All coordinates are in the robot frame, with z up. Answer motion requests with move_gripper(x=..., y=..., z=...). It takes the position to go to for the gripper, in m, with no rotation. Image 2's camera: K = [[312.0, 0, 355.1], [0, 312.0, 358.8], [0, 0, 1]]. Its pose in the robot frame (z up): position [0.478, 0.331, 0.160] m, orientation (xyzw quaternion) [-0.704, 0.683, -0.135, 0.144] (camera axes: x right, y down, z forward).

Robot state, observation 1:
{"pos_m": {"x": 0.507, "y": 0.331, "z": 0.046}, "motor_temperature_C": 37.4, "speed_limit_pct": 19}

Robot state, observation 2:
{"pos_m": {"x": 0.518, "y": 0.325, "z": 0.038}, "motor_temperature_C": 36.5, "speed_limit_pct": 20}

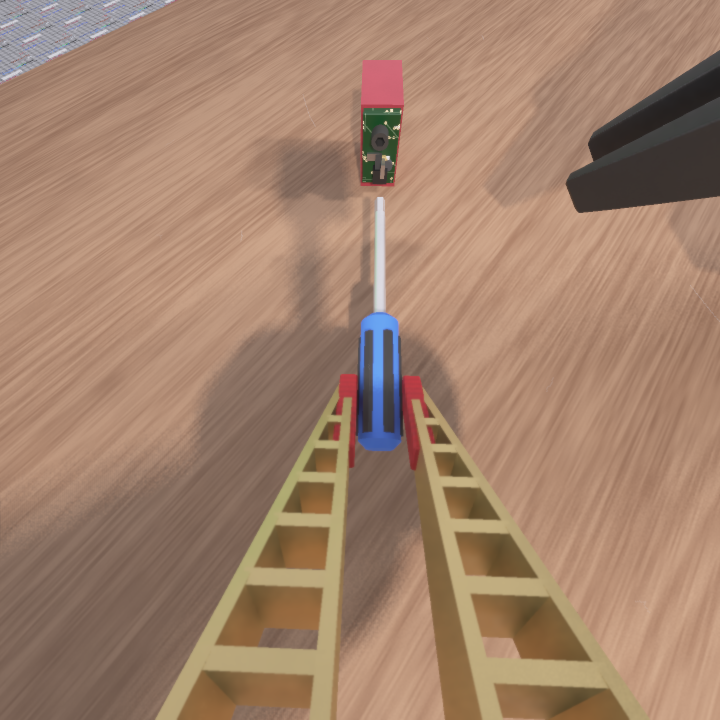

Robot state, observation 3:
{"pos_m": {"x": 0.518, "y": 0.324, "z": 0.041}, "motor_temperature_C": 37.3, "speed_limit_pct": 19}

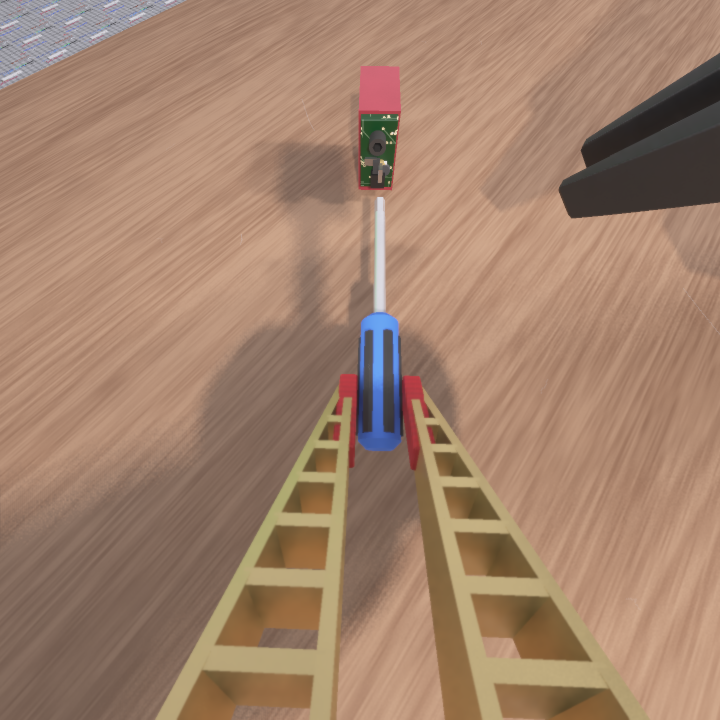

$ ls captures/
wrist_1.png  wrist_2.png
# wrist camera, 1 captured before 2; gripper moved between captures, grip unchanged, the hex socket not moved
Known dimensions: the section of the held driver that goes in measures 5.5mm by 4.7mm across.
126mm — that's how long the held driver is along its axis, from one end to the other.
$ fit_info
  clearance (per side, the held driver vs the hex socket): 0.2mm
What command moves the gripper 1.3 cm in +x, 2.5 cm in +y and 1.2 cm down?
move_gripper(x=0.531, y=0.349, z=0.029)
